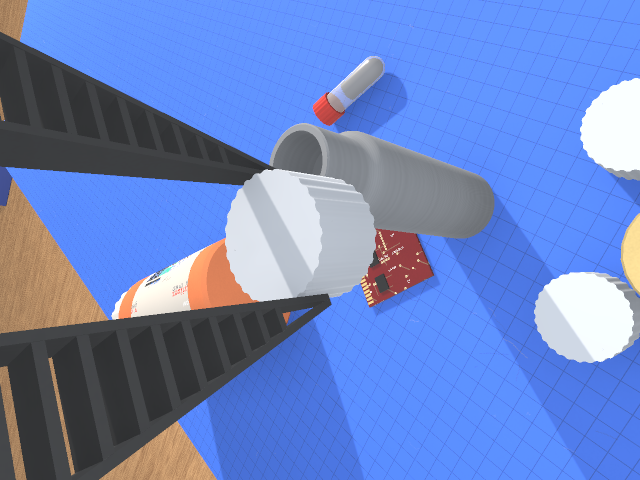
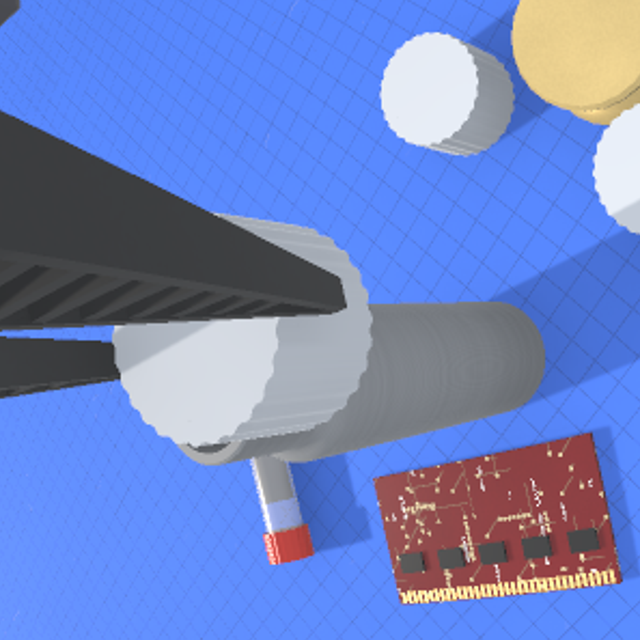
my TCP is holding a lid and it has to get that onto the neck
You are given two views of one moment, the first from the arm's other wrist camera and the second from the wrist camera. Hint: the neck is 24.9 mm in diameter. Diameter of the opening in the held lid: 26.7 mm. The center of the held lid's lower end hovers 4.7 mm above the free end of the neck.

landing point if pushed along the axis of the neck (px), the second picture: [306, 327]
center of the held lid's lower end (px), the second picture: [285, 328]
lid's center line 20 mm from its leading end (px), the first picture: [270, 237]
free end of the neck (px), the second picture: [202, 395]
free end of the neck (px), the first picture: [296, 165]
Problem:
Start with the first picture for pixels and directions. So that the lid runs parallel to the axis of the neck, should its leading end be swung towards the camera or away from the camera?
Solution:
towards
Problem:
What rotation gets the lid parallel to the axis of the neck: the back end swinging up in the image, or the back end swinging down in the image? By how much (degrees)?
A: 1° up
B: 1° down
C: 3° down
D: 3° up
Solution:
D
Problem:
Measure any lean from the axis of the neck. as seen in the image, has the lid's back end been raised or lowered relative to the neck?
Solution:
it's been lowered.
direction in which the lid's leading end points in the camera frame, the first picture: [0.64, 0.00, 0.77]
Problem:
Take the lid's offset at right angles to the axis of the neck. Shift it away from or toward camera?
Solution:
Away
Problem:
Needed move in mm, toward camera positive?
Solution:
-20.1 mm
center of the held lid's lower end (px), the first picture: [325, 237]
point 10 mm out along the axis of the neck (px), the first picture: [270, 159]
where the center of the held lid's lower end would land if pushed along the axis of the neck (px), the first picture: [337, 238]
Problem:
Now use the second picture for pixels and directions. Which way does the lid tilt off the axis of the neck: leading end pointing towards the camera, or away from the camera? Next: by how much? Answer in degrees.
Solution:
away, 4°
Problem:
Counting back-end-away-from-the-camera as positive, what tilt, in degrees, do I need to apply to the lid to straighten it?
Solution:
4 degrees
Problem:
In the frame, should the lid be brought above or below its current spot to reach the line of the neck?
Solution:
Below
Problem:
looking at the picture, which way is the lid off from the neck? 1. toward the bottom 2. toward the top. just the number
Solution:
2
